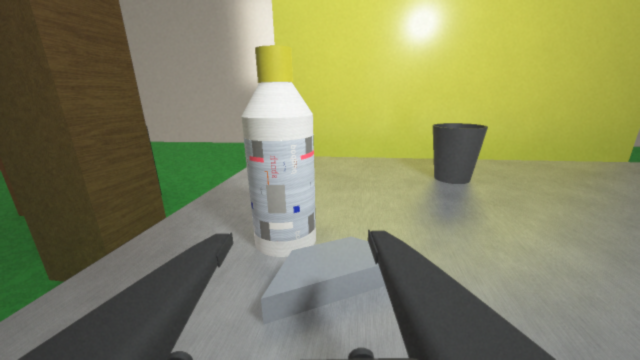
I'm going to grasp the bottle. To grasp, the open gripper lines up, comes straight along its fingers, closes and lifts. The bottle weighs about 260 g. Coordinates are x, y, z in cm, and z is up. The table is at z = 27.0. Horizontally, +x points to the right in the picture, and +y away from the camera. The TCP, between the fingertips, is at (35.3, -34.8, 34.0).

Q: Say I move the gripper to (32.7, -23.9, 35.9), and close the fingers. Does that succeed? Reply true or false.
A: true

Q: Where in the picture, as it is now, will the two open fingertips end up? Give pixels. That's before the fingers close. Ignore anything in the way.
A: (239, 151) and (315, 150)

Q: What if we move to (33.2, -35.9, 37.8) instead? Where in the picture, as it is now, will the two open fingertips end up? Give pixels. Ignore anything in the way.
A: (159, 165) and (322, 162)

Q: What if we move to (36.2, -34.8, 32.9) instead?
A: (253, 257) and (385, 254)
